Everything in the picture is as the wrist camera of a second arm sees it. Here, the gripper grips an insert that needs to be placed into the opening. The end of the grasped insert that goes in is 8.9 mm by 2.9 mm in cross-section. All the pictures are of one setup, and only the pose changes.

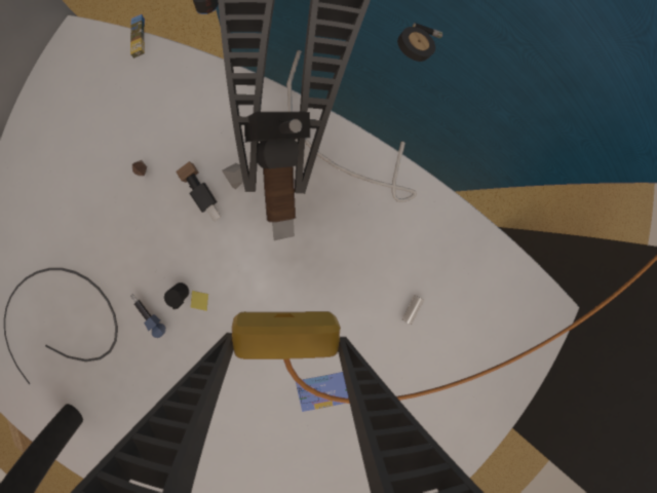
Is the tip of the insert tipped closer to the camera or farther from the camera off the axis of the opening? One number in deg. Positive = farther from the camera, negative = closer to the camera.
3

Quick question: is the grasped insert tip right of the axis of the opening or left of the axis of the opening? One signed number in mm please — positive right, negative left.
-1.2

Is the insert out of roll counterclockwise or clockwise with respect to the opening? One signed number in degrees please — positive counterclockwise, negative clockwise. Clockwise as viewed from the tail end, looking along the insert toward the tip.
21

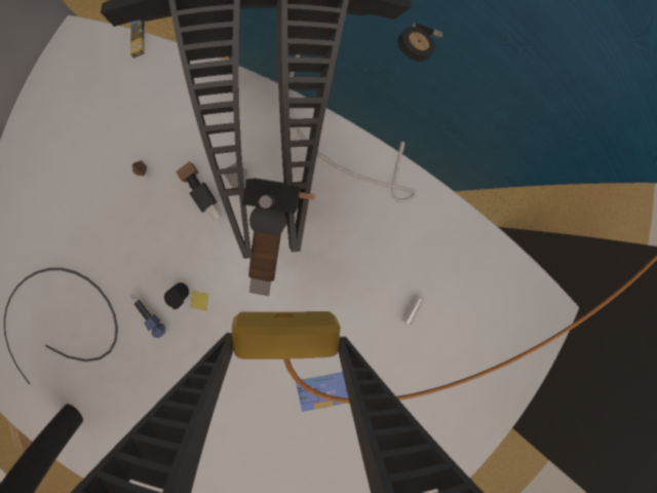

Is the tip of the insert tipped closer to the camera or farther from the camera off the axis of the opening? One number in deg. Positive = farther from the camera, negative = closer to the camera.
0

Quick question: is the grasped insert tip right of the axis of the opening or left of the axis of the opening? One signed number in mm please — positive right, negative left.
-10.7

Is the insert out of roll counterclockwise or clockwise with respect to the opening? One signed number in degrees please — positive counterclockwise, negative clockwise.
-8

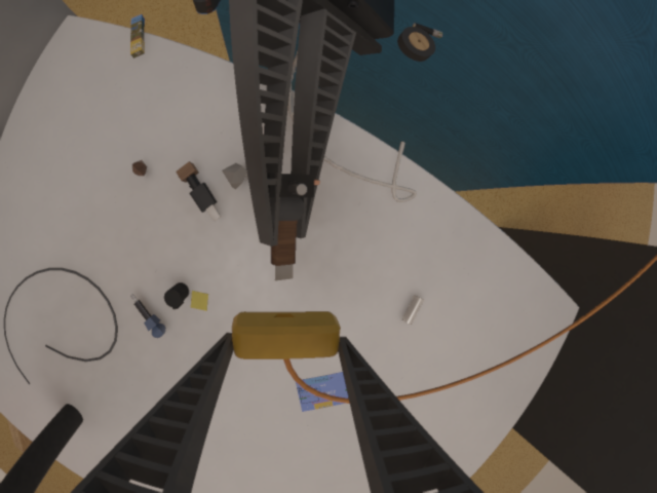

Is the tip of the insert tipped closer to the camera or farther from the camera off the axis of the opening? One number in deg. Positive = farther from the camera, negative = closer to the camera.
-3

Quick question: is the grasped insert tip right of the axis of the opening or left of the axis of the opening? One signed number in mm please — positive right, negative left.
-0.8

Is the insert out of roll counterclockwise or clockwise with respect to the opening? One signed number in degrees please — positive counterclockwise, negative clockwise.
20

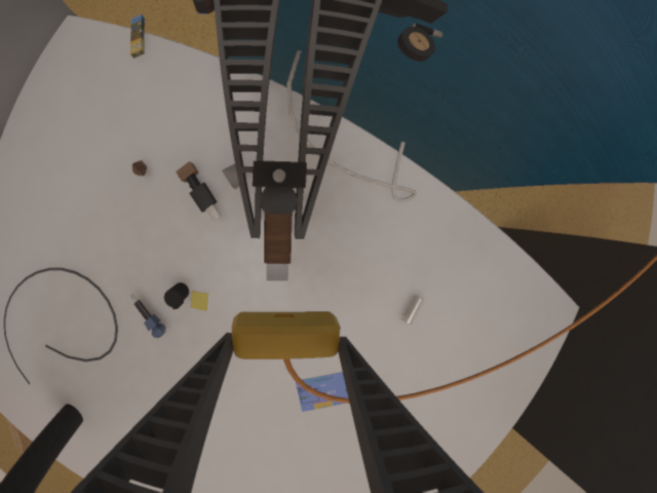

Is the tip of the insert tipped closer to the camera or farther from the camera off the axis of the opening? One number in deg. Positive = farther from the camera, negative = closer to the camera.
-6

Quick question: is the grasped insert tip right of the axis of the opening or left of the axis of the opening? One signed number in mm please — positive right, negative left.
-3.1

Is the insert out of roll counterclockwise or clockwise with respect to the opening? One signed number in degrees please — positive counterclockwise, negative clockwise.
-2

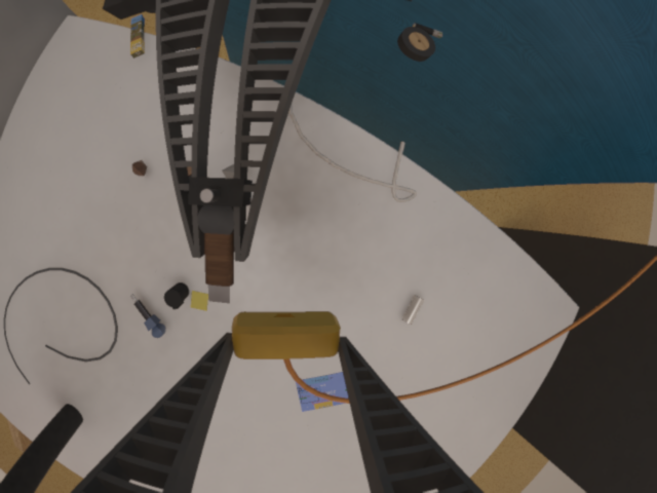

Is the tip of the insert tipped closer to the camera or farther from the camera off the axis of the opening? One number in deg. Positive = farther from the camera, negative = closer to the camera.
-5

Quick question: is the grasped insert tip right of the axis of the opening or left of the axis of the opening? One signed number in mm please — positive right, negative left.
-26.9

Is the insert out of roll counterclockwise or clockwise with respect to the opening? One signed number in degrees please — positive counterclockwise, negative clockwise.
-6
